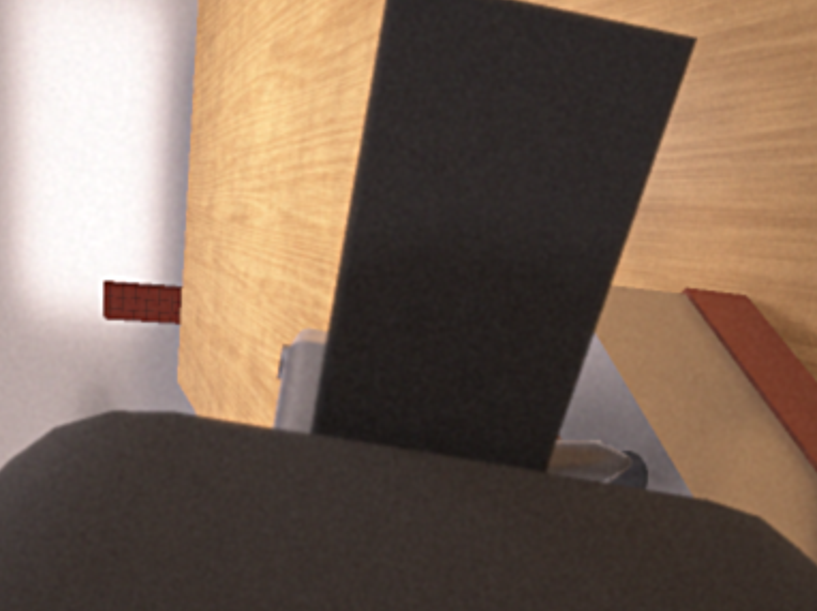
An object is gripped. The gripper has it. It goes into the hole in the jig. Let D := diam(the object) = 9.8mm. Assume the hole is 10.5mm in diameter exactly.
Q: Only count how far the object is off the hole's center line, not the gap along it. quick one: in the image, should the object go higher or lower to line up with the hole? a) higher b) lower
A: b

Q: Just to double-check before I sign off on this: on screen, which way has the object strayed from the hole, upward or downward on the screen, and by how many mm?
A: Upward, 2.7 mm

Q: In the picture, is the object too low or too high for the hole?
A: It's too high in the picture.
